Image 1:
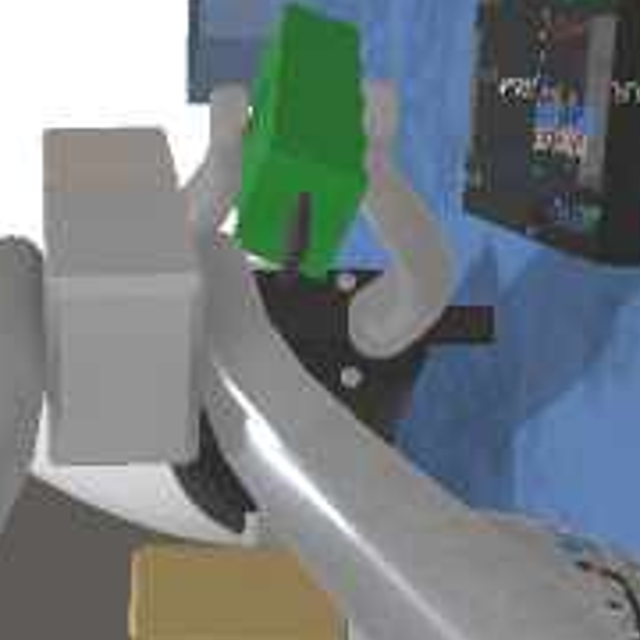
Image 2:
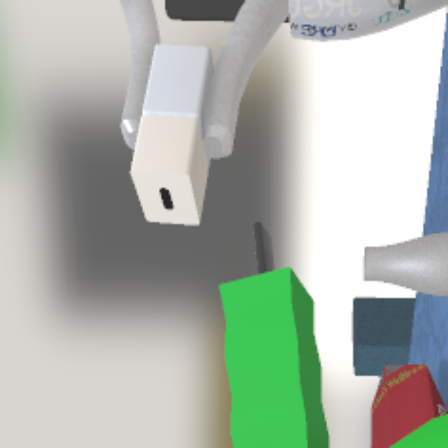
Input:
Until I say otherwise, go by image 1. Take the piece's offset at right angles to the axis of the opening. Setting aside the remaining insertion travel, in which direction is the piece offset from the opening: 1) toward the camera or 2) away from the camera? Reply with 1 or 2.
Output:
2
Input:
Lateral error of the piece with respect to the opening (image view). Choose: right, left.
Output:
Right
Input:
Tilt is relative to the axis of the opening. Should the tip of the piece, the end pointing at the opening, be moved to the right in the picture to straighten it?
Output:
Yes
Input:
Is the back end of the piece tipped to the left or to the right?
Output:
right
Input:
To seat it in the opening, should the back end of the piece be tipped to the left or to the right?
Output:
left
